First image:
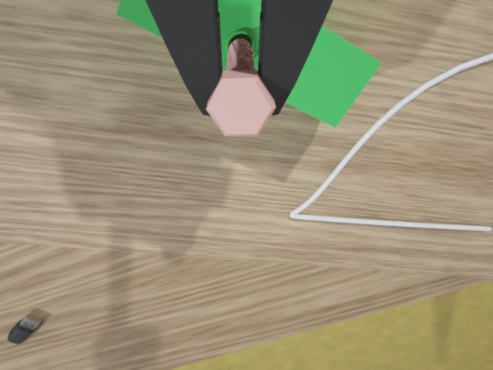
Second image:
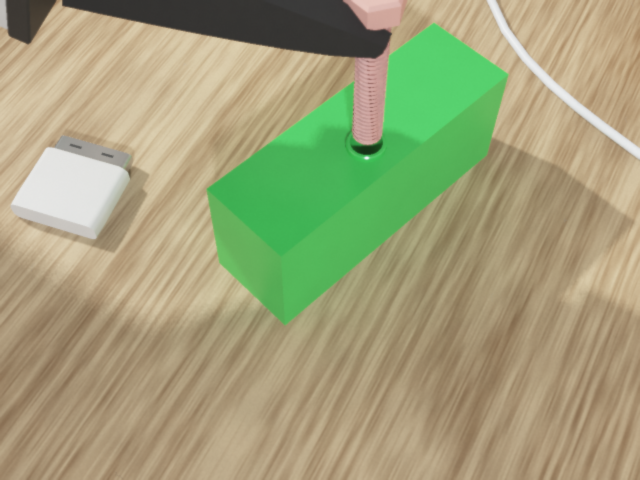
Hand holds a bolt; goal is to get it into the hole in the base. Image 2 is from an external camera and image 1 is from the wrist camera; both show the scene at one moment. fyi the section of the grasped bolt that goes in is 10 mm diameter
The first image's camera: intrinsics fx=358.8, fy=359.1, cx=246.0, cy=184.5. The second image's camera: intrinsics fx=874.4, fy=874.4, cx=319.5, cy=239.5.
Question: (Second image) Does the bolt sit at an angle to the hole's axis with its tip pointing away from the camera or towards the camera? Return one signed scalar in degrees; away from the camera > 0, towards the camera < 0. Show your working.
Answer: If it were straight, the bolt would be seen about 40° from end-on
It's seen about 36° from end-on
Its back end leans 40 - 36 = 4° towards the camera, so its tip points away from the camera
Answer: 4
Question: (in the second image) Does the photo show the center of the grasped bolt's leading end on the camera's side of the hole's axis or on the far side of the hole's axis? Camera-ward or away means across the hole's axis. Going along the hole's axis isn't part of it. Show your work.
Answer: The second image: tip at x=367, y=133, hole at x=366, y=141
The first image: tip at x=240, y=50, hole at x=241, y=47
Let g be the gap along the axis, d the offset away from the second image's camera, and s the offset to the right in the second image
s ≈ 0.0 mm
In the second image it looks 2.9 mm out along the axis: 0.63 g + 0.78 d = 2.9
In the first image it looks -0.8 mm across the axis (right is positive): 0.99 d - 0.12 s = -0.8
Solving: g = 5.6 mm, d = -0.8 mm
Answer: Camera's side
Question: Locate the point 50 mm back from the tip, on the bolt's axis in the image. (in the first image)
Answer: x=240, y=90
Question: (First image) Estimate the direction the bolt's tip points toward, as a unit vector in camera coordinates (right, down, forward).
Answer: [-0.02, -0.54, 0.84]
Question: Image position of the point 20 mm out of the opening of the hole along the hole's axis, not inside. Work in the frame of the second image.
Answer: x=369, y=101
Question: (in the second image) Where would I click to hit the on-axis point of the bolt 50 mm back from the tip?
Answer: x=373, y=26
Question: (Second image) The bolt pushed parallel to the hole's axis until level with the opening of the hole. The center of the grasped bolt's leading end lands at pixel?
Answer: x=366, y=143
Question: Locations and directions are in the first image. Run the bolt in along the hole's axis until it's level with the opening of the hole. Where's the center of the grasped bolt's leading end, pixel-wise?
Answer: x=239, y=48
